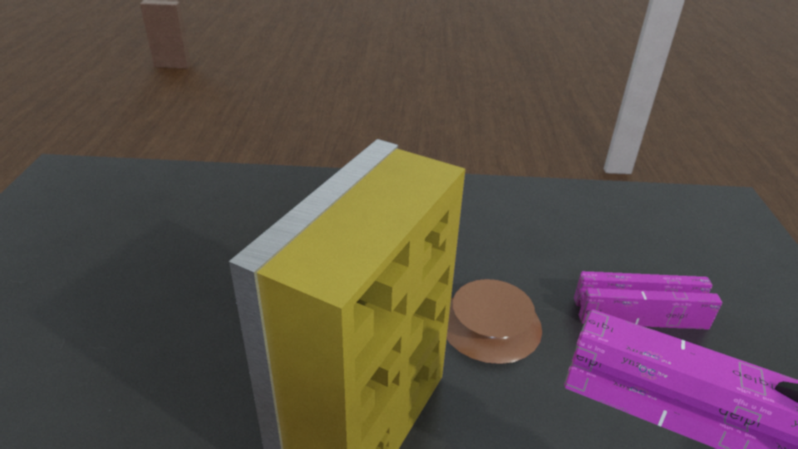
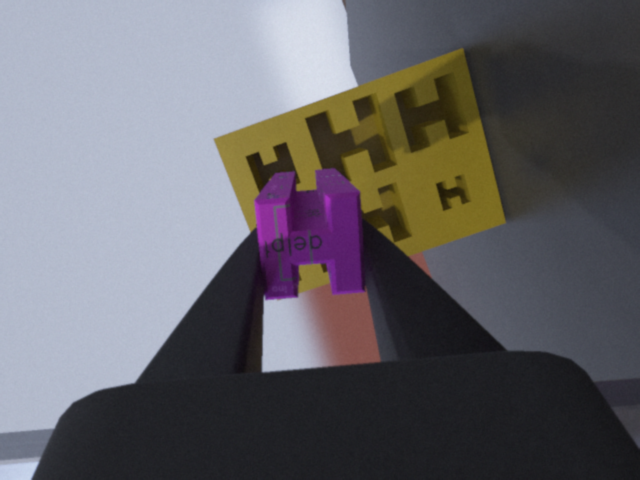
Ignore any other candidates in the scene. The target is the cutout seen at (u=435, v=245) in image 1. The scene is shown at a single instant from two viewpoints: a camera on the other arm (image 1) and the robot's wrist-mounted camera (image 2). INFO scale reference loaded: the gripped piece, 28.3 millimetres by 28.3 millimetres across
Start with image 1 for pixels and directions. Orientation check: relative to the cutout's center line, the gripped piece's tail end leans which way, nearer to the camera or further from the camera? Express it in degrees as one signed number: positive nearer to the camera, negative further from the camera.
-1

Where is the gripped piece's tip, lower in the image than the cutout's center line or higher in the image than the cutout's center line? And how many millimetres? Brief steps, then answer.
Tip at (576, 346), cutout at (435, 245)
Gap along the axis ≈ 81.0 mm
Pushed straight in, it lands at (421, 287)
Its miss has a component of 43.7 px toward the bottom of the picture
Scale that way ≈ 1.94 px/mm
Offset = 43.7 / 1.94 = 22.5 mm
Answer: lower, 22.5 mm

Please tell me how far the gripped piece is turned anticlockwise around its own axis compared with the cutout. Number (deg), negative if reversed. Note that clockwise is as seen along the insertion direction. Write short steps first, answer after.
Across its tip, its midline runs from (569, 369) to (584, 323)
Matched to the cutout, that would run from (571, 365) to (582, 327)
So it's rolled about 15° clockwise
Answer: -15

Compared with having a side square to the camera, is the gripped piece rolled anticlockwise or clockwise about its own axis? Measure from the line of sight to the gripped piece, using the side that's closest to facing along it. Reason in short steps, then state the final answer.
Across its tip, its midline runs from (569, 369) to (584, 323)
Square to the camera, that would run from (567, 373) to (585, 320)
So it's rolled about 30° anticlockwise
Answer: anticlockwise

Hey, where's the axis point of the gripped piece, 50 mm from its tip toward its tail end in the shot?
(690, 389)

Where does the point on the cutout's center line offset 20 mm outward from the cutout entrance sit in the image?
(471, 258)

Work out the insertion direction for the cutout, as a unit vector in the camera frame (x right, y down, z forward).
[-0.88, -0.30, 0.37]

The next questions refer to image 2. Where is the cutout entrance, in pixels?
(273, 169)

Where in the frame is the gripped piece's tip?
(307, 199)

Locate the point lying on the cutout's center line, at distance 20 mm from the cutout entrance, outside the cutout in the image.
(271, 172)

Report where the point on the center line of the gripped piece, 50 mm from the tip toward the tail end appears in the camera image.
(308, 217)

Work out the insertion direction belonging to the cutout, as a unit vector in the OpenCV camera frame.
[-0.03, -0.24, 0.97]

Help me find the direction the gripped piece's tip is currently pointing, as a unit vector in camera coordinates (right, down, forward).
[-0.03, -0.22, 0.97]

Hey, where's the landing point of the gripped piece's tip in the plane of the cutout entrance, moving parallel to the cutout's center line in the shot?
(305, 181)

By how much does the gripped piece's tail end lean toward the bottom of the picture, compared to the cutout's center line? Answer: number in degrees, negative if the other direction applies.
-1
